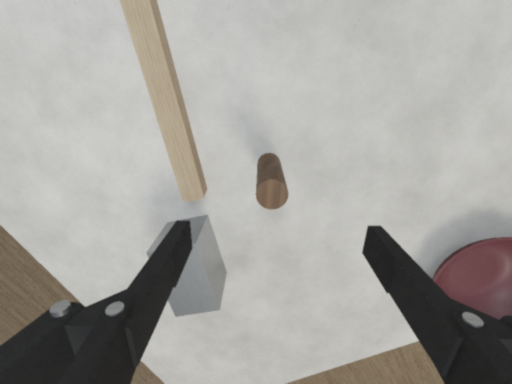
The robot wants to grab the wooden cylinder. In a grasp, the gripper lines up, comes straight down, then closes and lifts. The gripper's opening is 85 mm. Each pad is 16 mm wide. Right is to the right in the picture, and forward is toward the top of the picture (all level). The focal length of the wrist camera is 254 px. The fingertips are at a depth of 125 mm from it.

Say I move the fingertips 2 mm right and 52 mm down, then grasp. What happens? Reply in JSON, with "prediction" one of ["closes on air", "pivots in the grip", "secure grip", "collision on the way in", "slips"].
{"prediction": "closes on air"}

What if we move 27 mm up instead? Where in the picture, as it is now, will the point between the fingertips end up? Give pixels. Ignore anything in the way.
[281, 274]

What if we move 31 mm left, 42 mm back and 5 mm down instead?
[221, 294]

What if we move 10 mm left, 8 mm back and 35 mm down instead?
[257, 217]

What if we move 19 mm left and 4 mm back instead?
[240, 243]
